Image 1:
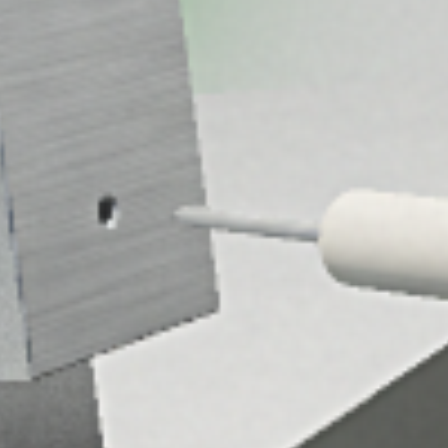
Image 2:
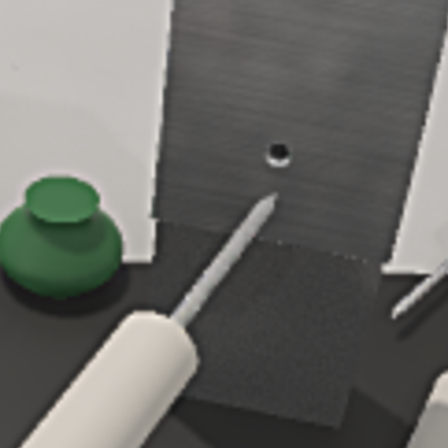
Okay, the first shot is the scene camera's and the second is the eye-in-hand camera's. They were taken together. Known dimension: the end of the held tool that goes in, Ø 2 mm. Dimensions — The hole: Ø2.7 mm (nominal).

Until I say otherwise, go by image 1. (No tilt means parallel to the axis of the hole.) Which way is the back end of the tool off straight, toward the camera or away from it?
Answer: Toward the camera, by 17°.

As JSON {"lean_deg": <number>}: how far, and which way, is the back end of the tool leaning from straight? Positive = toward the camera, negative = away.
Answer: {"lean_deg": 17}

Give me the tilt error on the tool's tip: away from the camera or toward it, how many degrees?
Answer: Away from the camera, 17°

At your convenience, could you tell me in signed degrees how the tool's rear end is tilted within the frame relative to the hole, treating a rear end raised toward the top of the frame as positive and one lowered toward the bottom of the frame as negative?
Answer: -5°

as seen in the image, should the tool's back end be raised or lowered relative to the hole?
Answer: it should be raised.
